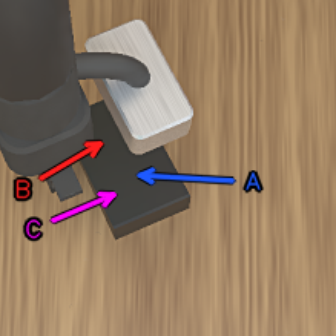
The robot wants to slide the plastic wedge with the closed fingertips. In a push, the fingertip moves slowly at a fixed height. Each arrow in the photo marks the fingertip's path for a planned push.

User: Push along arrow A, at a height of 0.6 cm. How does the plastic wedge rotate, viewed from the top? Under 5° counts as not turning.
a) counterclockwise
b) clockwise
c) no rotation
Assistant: c
